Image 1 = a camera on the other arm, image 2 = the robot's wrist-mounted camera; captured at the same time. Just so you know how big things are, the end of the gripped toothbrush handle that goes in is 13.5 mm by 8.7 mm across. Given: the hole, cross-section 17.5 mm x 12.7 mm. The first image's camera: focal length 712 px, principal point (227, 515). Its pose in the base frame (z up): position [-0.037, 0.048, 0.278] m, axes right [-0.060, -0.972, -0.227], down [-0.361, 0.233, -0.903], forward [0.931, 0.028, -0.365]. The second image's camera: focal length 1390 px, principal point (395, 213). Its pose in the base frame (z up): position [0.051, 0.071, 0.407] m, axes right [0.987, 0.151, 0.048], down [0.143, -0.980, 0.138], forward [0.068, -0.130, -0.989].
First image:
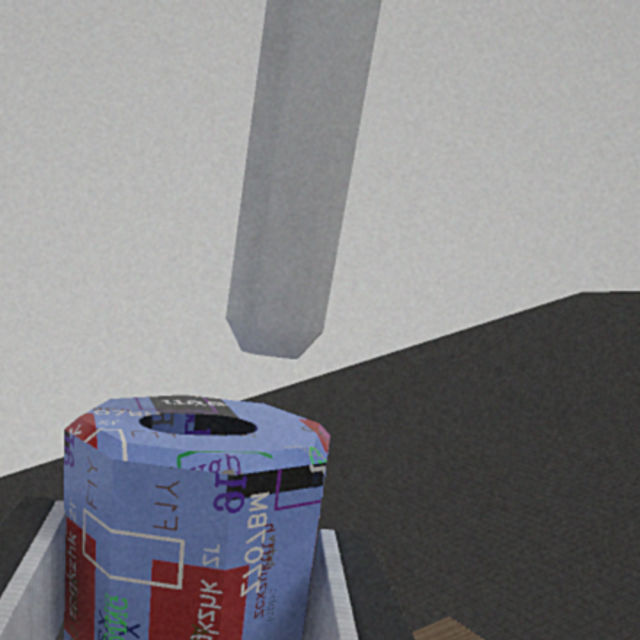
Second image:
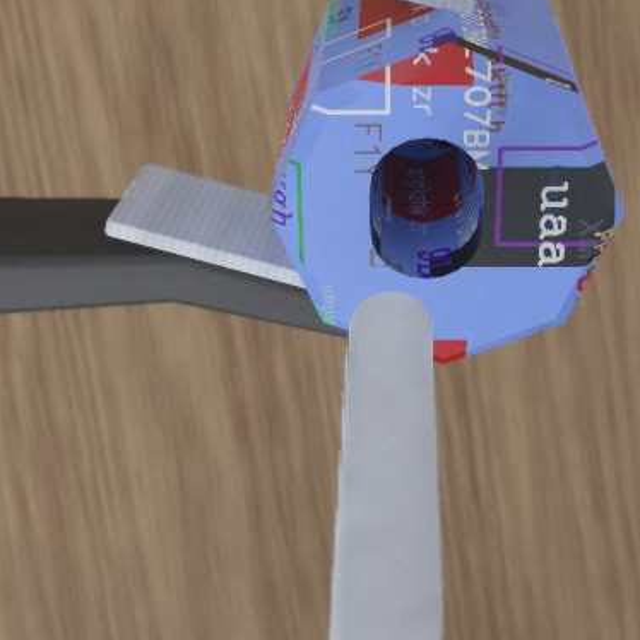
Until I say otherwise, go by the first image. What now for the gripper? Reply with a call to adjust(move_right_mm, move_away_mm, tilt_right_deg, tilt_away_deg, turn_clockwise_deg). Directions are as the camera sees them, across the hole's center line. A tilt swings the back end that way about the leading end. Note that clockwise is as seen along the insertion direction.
adjust(-9.2, 2.1, -3, -1, -6)
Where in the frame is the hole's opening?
(198, 424)
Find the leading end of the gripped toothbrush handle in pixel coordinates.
(270, 354)
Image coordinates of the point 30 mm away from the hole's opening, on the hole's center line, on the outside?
(214, 199)
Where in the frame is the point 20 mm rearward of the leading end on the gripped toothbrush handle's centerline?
(294, 196)
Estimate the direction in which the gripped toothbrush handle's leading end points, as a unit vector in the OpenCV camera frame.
[-0.13, 0.93, 0.34]
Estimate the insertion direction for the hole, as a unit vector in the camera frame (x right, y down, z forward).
[-0.08, 0.93, 0.36]
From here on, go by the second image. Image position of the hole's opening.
(426, 209)
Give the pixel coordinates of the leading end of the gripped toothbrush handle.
(388, 324)
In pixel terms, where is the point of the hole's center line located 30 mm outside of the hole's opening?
(433, 348)
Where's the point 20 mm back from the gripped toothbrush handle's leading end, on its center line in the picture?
(387, 440)
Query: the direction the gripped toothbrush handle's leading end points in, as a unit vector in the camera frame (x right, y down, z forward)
[0.00, -0.48, 0.88]
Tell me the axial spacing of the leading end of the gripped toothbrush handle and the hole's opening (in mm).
11.1
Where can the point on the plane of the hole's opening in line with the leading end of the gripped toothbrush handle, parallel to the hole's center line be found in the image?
(389, 276)
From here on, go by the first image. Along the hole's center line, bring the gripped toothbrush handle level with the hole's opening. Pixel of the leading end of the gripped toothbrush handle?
(262, 432)
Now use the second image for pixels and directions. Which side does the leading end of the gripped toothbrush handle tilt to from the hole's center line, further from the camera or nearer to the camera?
nearer
